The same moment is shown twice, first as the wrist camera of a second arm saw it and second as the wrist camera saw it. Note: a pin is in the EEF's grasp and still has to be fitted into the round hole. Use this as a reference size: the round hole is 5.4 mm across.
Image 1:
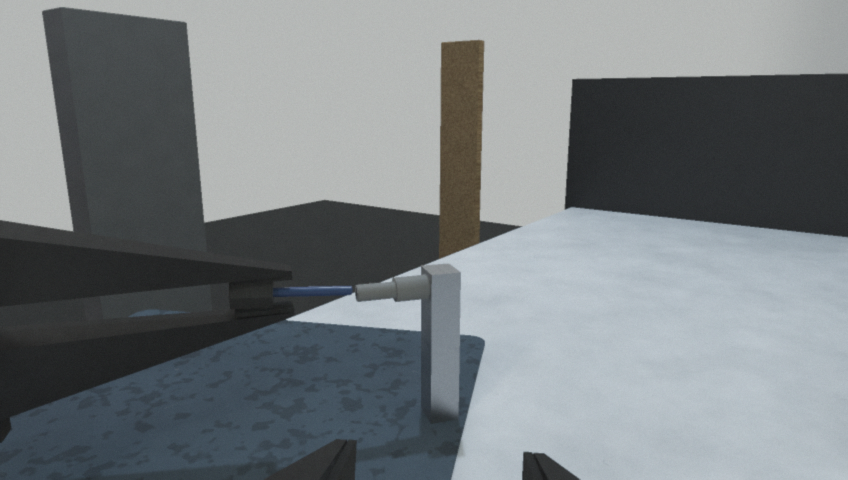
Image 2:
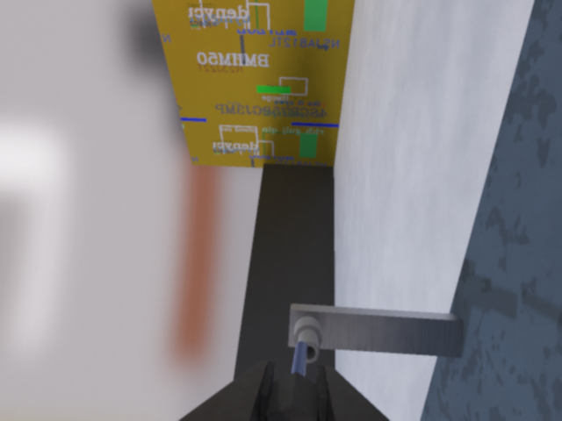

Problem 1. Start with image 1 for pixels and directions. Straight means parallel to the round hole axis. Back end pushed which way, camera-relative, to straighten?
Toward the camera.
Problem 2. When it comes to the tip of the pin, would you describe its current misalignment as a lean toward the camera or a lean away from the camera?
Toward
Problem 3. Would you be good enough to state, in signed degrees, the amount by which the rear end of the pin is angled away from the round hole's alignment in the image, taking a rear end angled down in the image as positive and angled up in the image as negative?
-4°
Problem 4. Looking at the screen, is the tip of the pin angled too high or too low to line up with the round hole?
Too low
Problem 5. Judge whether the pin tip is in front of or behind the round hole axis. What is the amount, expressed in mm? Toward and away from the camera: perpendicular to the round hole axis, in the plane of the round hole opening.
3.9 mm in front
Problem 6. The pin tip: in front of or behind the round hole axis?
In front
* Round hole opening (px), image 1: x=356, y=293
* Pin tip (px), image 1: x=352, y=290
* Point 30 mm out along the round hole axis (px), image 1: x=294, y=299
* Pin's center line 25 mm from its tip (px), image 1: x=299, y=291
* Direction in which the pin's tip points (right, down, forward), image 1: [0.98, 0.00, 0.21]
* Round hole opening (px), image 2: x=308, y=352
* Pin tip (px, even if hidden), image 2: x=301, y=346
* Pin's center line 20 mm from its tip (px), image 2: x=298, y=369
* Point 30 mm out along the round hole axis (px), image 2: x=309, y=381
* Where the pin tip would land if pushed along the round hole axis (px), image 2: x=301, y=344
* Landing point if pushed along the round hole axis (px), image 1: x=357, y=289
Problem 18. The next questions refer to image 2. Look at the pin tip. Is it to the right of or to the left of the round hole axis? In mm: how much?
2.6 mm left
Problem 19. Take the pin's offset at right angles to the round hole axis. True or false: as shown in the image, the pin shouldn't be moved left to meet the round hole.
True
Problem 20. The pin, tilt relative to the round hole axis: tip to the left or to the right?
Right
